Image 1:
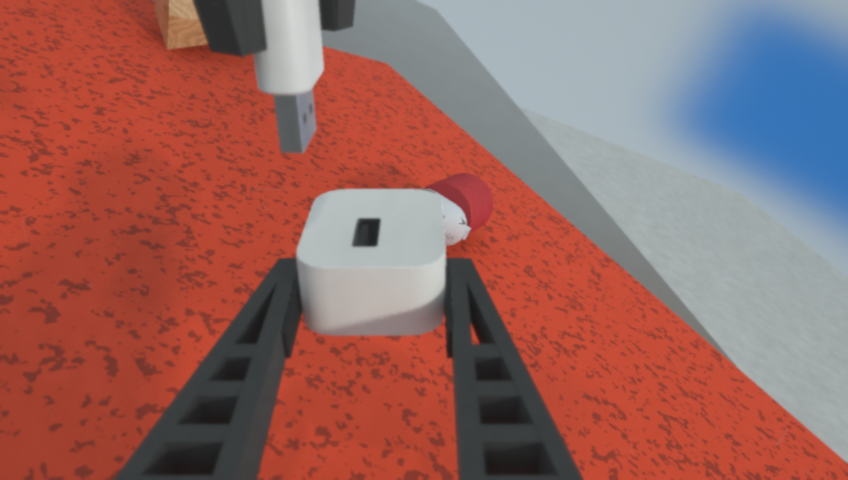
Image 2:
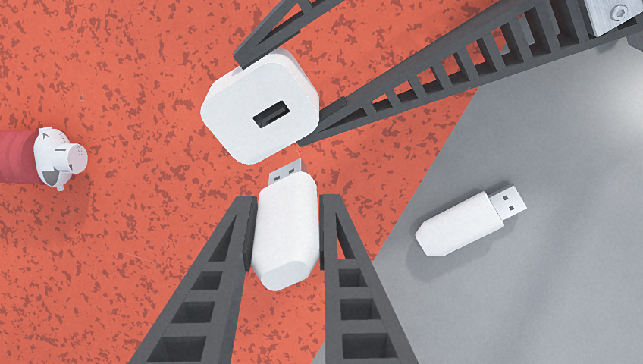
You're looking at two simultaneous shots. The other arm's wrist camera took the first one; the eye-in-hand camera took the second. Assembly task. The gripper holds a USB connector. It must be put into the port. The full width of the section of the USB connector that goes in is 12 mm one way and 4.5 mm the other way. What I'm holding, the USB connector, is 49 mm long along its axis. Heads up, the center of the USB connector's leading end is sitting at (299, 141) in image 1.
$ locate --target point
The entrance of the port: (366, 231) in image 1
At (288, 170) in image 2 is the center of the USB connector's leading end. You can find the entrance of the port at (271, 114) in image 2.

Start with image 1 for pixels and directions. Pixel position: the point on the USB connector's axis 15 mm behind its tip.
(290, 64)

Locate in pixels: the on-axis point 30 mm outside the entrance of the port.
(359, 89)

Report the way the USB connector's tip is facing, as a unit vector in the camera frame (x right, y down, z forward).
[0.00, 0.85, 0.52]

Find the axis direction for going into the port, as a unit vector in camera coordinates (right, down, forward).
[0.00, 0.88, 0.48]

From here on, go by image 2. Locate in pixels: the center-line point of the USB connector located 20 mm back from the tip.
(287, 206)

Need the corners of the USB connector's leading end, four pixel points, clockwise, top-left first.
(268, 173), (300, 157), (307, 167), (276, 183)

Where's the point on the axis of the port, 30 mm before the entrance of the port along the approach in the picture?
(262, 159)

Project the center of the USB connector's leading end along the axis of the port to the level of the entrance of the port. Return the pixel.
(291, 140)

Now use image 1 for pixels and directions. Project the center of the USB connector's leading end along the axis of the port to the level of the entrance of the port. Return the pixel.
(308, 232)

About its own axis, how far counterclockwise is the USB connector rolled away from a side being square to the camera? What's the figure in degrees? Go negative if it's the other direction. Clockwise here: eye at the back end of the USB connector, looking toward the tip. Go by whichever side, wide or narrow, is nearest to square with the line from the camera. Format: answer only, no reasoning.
-15

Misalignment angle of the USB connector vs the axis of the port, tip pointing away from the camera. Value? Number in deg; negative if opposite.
3

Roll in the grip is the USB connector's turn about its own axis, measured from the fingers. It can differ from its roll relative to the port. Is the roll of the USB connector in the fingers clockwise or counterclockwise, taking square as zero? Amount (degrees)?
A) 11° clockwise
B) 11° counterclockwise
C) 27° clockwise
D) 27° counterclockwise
D

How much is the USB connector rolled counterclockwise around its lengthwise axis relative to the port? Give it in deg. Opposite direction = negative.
-3

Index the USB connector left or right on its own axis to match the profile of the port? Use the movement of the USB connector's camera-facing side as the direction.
right

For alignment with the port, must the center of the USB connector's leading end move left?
no

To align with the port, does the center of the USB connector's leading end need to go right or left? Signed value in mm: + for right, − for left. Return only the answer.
12.1
